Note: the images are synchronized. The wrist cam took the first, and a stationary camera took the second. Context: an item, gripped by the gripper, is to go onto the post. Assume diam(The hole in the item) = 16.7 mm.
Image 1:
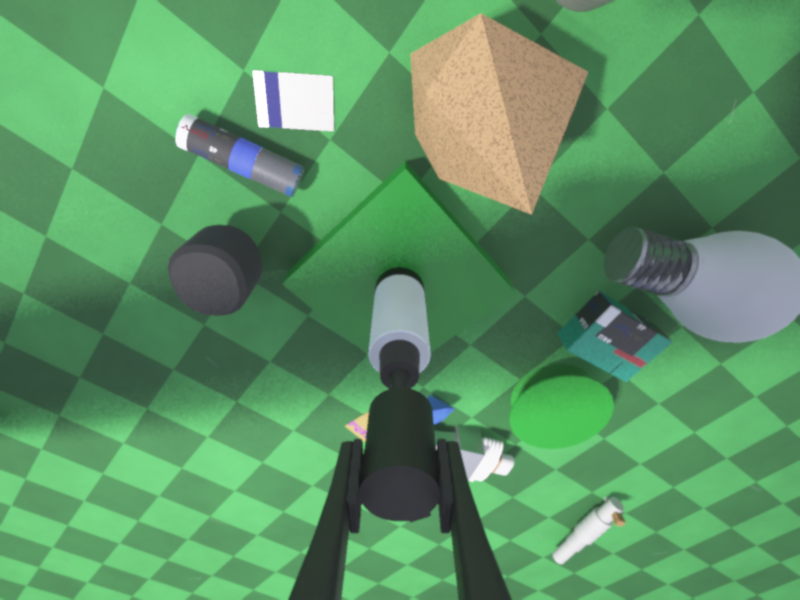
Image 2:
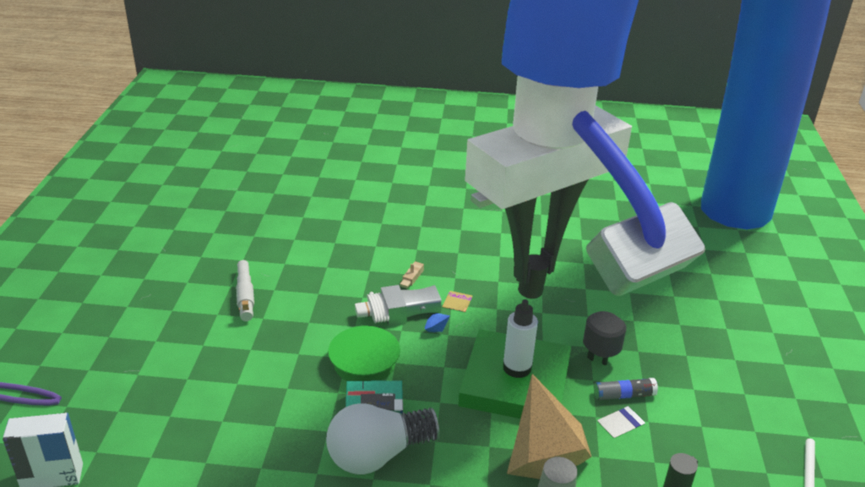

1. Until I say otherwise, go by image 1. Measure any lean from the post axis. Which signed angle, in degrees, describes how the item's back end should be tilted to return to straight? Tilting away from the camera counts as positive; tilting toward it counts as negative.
+5°
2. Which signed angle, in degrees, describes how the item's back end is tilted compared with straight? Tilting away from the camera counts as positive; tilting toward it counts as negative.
-5°
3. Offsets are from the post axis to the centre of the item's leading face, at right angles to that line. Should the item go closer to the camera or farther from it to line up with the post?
Farther
